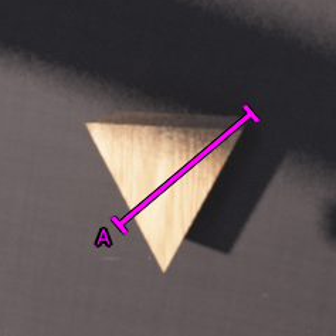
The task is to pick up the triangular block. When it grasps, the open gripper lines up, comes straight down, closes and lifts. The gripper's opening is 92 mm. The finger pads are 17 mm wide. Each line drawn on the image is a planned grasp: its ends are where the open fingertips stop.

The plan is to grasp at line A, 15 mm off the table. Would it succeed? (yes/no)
yes
